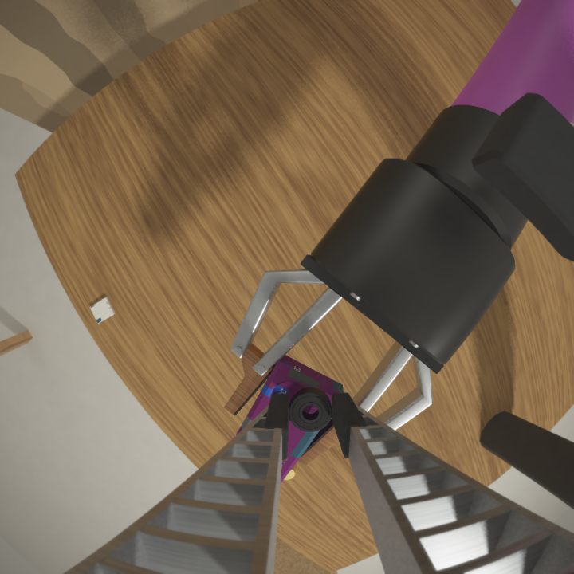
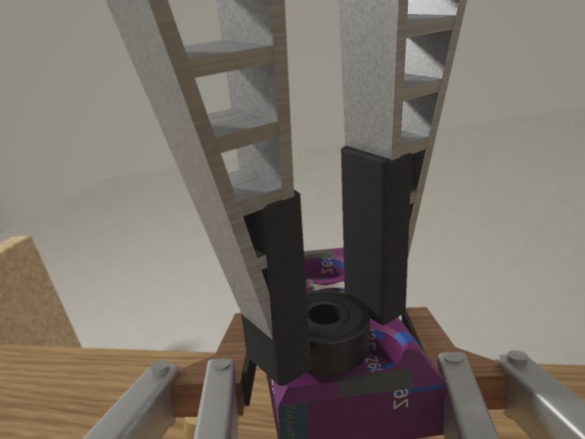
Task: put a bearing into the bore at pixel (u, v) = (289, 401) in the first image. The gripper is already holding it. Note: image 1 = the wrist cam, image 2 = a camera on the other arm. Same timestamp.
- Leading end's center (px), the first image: (310, 406)
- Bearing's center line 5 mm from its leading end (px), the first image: (310, 410)
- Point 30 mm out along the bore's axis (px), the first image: (280, 431)
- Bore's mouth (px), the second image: (360, 344)
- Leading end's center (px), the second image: (324, 345)
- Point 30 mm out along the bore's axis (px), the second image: (359, 228)
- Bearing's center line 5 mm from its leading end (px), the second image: (324, 327)
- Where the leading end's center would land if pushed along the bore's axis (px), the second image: (325, 359)
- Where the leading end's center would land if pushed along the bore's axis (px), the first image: (310, 403)
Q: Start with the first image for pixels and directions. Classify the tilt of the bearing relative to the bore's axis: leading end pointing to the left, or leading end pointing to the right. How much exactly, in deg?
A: 3° left
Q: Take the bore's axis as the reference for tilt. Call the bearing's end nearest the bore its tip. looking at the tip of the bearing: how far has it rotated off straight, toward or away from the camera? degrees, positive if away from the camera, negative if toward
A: +7°
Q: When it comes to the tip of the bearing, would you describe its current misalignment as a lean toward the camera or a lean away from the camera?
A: Away
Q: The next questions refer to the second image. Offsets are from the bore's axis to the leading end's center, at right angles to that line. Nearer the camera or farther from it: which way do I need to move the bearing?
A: Farther from it.
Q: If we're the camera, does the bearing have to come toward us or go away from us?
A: away from us
